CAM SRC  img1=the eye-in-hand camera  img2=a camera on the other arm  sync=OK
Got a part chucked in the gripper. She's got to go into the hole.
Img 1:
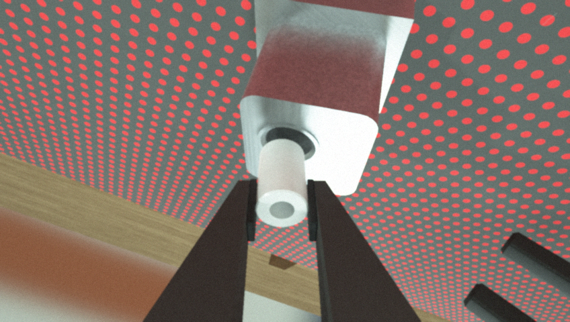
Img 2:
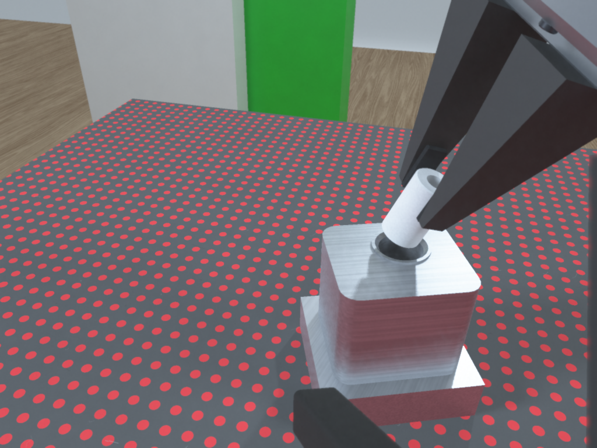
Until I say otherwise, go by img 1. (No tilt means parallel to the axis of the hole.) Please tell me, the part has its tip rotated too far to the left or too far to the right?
Too far to the left.
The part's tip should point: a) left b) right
b
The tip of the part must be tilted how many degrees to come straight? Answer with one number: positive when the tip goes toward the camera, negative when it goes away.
+20°
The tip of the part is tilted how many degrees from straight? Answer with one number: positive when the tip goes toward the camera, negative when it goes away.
-20°
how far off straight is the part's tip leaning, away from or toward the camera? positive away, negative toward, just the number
+20°
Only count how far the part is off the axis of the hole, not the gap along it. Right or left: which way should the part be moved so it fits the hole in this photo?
right
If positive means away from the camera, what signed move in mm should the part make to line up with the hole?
-0.8 mm
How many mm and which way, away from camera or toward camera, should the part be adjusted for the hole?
0.8 mm toward the camera.
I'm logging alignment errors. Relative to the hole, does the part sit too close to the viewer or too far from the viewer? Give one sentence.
It sits too far from the viewer.
